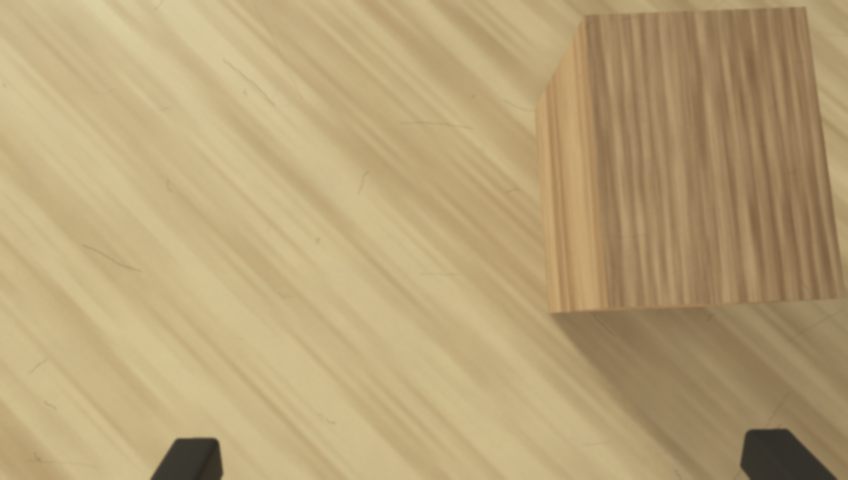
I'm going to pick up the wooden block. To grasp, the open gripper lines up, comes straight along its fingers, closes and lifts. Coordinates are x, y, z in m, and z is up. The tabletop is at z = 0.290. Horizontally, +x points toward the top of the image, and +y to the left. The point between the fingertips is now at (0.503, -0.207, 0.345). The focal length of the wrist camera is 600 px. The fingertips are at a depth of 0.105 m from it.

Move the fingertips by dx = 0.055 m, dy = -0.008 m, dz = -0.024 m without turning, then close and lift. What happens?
A finger hits the wooden block on the way in.
